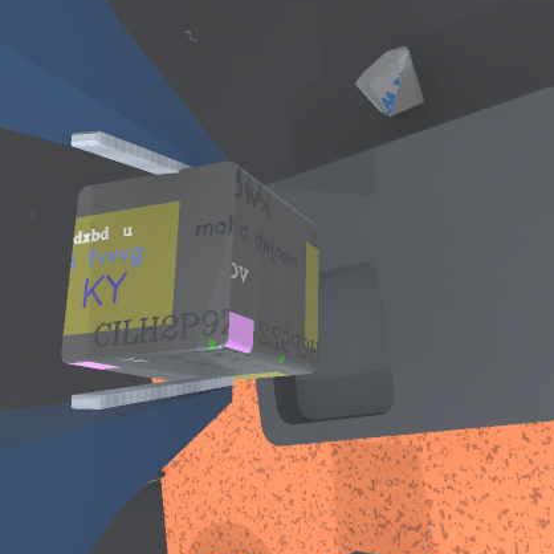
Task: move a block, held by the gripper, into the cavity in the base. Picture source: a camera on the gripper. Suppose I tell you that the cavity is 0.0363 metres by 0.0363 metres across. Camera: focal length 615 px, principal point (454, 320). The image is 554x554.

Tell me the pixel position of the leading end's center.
(250, 304)

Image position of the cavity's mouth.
(325, 346)

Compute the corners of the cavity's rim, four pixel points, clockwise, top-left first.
(261, 287), (375, 258), (397, 412), (279, 426)

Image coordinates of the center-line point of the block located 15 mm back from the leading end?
(201, 283)

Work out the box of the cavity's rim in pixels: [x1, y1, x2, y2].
[261, 258, 397, 426]

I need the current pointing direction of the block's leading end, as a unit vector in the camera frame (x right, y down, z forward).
[0.26, 0.21, 0.94]

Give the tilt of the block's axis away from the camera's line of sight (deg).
36

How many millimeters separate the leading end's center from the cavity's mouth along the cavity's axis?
30.3 mm

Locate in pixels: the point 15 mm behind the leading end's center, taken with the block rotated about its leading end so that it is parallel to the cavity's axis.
(186, 303)

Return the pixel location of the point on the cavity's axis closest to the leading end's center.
(229, 353)

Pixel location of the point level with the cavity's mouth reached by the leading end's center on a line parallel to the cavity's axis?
(344, 306)

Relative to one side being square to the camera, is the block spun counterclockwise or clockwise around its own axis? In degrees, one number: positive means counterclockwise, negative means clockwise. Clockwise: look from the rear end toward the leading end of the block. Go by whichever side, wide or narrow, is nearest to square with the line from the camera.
26

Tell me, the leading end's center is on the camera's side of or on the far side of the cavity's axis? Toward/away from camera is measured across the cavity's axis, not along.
Camera's side

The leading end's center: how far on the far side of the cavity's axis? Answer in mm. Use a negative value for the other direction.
-6.1

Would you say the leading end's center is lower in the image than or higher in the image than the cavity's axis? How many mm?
9.5 mm higher

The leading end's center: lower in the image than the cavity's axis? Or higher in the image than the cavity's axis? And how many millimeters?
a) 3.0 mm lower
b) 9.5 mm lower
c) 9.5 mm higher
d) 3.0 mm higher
c

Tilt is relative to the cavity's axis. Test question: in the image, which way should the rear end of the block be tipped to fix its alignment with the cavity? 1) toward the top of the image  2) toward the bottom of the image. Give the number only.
2

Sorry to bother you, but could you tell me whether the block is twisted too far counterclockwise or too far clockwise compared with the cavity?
Clockwise

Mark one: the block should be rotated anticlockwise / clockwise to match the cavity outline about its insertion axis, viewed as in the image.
anticlockwise

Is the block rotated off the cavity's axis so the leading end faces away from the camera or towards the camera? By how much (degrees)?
12 deg away

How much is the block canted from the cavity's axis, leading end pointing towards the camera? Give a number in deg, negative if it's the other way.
-12

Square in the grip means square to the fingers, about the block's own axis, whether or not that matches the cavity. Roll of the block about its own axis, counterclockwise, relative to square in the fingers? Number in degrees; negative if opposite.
6

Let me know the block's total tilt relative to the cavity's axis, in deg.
17
